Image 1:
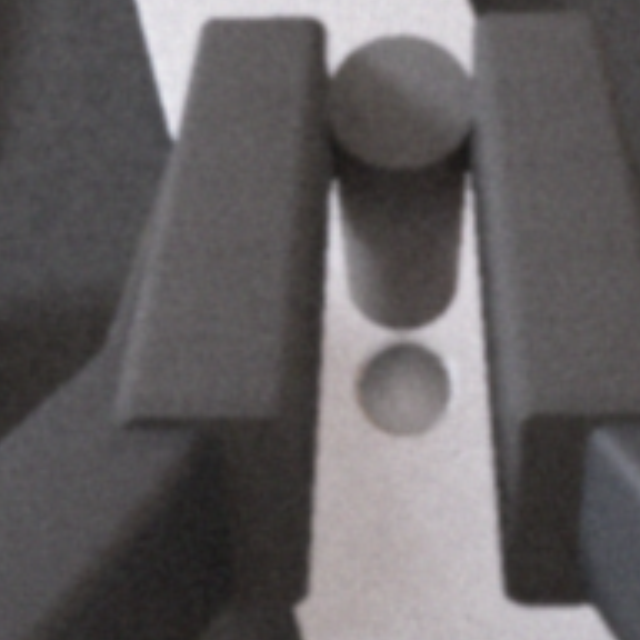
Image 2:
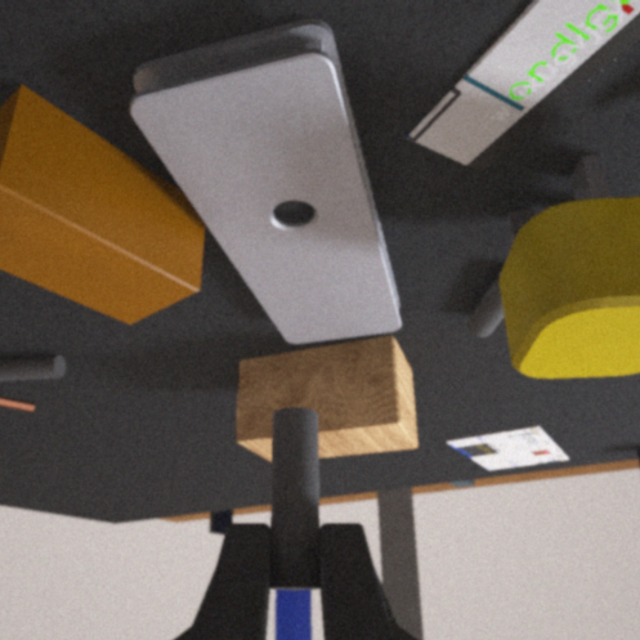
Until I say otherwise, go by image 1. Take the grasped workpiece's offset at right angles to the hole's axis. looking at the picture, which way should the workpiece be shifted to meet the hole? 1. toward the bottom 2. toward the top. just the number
2
